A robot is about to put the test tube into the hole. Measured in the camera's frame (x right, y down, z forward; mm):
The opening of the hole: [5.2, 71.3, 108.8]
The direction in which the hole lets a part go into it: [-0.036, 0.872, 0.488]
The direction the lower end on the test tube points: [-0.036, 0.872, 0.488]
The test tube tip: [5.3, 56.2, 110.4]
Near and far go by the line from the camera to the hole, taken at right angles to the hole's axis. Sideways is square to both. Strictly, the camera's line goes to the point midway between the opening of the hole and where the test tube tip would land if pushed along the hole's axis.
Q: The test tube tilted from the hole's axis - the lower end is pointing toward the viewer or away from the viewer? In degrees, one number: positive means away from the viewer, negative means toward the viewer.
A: 0
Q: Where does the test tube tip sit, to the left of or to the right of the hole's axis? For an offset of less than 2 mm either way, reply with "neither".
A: neither
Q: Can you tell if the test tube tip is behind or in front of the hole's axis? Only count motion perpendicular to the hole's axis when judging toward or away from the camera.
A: Behind
